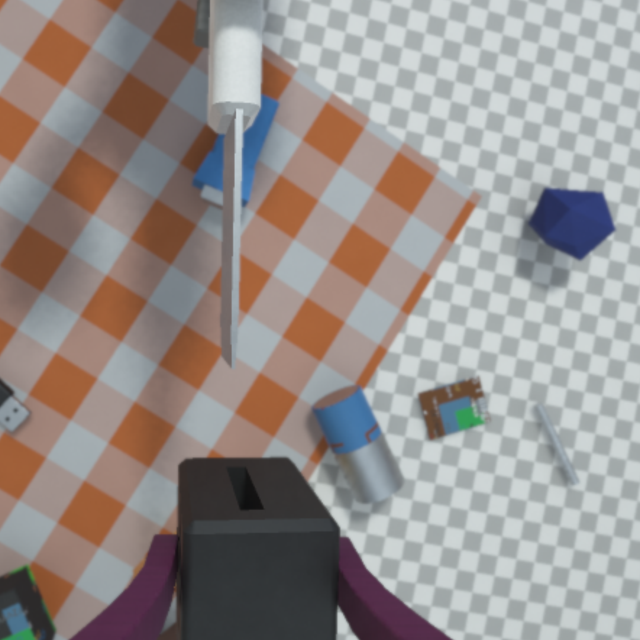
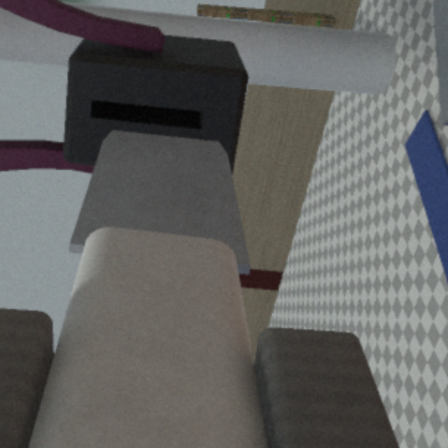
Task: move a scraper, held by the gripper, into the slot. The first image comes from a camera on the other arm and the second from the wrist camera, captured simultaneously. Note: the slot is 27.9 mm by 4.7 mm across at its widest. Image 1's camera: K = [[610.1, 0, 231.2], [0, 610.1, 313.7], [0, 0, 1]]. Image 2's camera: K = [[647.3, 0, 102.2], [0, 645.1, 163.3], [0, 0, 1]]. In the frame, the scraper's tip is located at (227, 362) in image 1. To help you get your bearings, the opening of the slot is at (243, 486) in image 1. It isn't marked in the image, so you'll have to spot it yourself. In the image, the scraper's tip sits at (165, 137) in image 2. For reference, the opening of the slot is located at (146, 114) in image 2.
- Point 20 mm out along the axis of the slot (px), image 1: (245, 393)
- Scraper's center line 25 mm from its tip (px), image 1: (230, 247)
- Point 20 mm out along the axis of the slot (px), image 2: (142, 140)
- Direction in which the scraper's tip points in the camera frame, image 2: [0.11, -0.36, 0.93]
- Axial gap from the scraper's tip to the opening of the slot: 2.61 cm
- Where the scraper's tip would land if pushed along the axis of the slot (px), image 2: (167, 103)
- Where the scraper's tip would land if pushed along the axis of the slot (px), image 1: (225, 479)
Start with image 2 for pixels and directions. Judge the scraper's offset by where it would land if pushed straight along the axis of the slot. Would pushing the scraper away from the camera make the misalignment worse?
No
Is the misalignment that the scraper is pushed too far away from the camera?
No
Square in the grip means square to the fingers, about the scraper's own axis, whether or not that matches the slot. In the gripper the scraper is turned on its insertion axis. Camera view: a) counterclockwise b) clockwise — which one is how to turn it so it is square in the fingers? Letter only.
a
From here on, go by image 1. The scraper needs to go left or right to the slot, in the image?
Right
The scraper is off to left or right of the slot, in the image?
Left
